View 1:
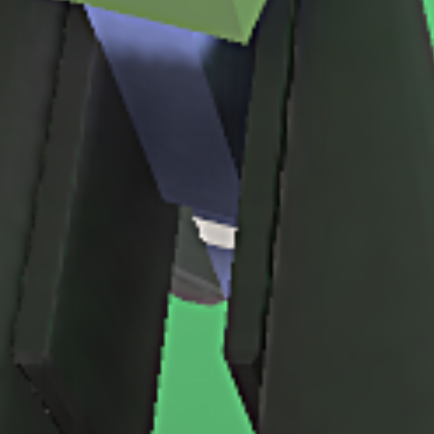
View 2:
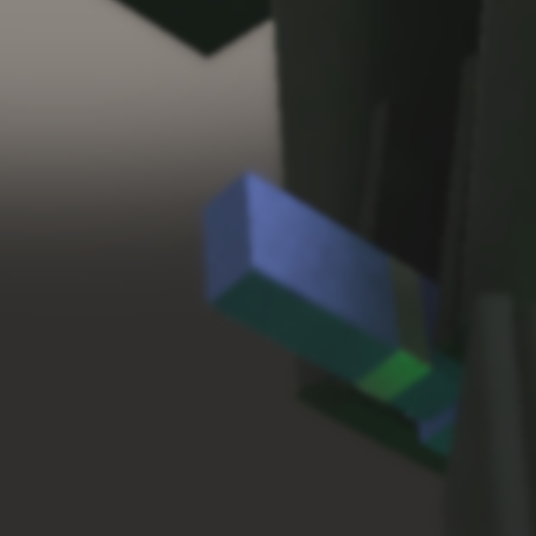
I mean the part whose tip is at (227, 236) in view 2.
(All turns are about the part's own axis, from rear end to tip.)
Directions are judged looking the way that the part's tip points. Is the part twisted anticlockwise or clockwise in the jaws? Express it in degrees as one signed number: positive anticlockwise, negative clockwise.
-16

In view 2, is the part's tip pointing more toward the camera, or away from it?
toward

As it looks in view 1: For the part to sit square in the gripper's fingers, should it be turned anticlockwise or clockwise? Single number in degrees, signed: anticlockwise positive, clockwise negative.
16

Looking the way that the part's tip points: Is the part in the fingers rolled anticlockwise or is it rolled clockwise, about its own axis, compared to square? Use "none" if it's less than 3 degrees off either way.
clockwise

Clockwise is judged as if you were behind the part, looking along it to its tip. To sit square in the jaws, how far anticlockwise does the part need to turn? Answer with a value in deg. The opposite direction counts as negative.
16
